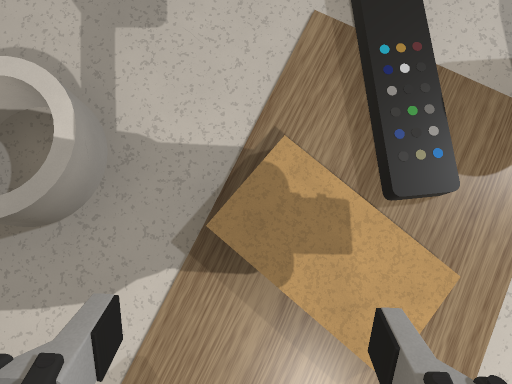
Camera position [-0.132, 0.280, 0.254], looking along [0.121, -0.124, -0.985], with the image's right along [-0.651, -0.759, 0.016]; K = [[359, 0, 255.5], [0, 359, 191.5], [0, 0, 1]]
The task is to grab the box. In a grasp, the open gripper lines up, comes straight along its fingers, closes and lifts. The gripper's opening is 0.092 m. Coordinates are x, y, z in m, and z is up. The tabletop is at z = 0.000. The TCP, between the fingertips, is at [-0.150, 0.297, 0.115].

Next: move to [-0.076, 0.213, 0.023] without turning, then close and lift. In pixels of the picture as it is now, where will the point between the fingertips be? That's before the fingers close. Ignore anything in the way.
[272, 125]

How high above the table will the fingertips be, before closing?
0.023 m

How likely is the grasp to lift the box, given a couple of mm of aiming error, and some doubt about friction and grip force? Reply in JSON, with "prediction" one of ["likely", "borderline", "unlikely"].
{"prediction": "unlikely"}

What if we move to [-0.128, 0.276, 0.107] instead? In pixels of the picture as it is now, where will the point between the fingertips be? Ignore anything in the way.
[251, 241]

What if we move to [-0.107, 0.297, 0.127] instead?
[168, 233]
